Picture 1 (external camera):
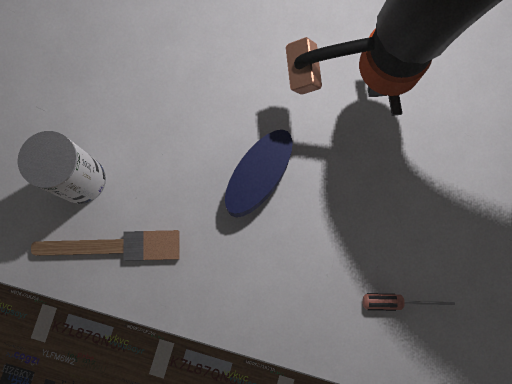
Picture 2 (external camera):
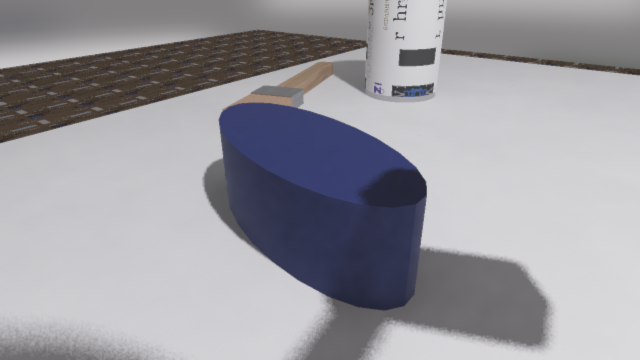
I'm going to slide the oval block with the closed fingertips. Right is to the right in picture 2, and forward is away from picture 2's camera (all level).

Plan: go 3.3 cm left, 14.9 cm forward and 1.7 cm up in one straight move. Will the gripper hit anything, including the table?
No.
